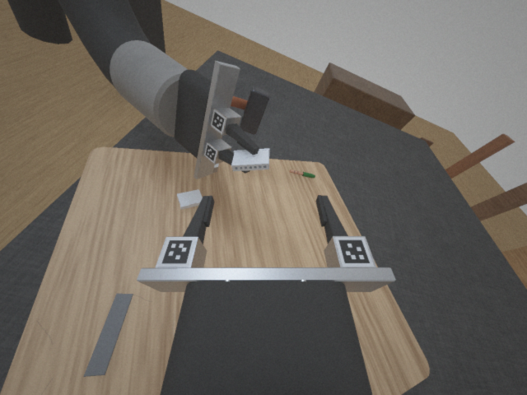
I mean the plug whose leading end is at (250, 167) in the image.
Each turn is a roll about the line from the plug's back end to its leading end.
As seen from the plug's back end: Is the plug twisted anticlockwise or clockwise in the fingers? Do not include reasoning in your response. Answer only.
Clockwise

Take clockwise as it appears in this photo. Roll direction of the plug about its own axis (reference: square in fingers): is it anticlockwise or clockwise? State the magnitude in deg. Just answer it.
Anticlockwise, 26.4 degrees

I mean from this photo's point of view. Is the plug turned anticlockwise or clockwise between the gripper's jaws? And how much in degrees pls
Anticlockwise, 26.4 degrees
